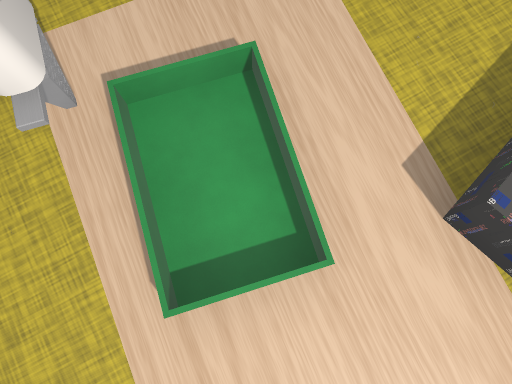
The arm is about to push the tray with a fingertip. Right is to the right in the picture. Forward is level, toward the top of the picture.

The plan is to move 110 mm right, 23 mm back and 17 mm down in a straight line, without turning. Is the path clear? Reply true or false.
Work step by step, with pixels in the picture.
Path of the gripper's tip: (71, 103) to (222, 141)
Height above the table: 23 mm to 7 mm
After 30 mm, a finger hits the tray at (112, 104).
Answer: false
